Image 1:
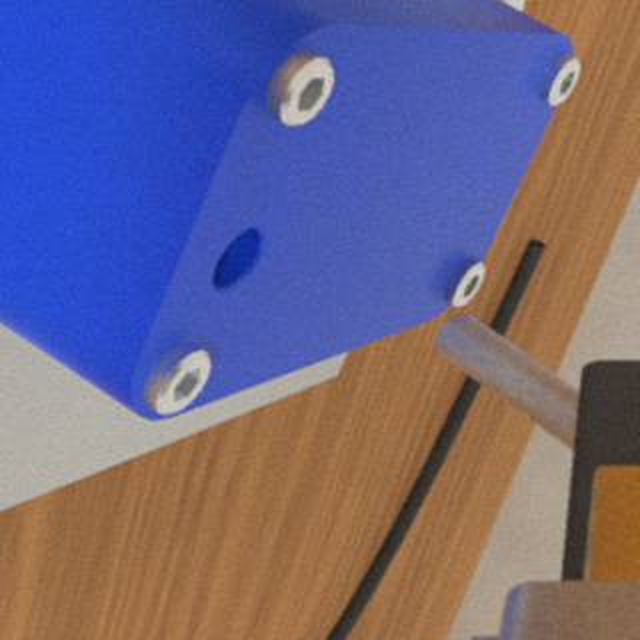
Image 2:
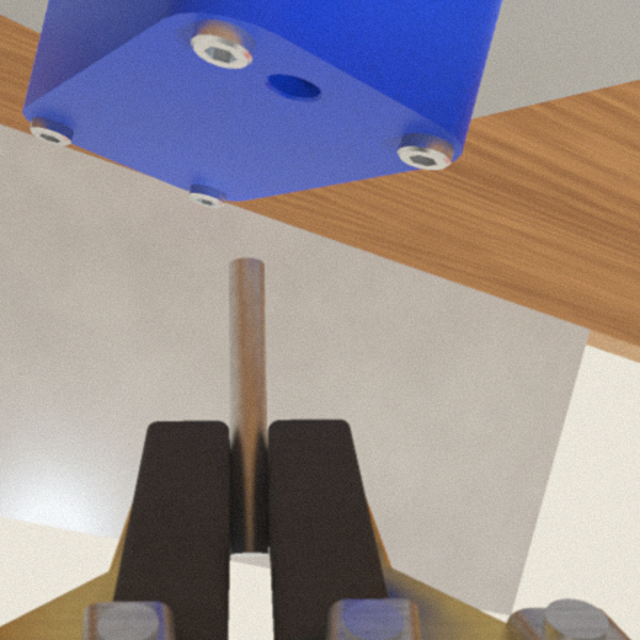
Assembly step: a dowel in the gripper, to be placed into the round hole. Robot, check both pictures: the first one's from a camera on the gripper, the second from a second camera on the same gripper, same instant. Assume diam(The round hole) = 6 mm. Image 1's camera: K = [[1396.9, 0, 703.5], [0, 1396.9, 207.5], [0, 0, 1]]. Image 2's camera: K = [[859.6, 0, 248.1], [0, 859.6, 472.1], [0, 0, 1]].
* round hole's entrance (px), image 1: (239, 259)
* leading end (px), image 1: (455, 334)
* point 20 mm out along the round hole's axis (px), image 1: (426, 377)
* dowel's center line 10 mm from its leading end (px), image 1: (532, 389)
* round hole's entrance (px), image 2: (293, 88)
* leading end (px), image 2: (246, 265)
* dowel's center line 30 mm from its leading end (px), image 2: (249, 518)
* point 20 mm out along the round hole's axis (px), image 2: (248, 266)
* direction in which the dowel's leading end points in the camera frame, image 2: [-0.01, -0.98, 0.19]
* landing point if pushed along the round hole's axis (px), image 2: (287, 106)
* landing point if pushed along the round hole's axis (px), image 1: (283, 228)
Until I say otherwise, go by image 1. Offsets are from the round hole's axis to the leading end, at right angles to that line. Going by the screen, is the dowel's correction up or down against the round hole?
The correction is down on the screen.
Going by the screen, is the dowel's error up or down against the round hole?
The error is up on the screen.
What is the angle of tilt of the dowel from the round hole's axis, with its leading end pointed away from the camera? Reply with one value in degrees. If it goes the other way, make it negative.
20
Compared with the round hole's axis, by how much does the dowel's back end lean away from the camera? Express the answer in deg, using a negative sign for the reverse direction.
-20
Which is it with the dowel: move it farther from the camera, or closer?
Move it closer to the camera, 4 mm.
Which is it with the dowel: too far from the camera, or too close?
Too far from the camera, 4 mm.
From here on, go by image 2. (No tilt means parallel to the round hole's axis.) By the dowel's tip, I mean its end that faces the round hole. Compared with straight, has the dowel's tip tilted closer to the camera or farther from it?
Farther from the camera.
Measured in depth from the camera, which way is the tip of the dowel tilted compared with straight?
Away from the camera
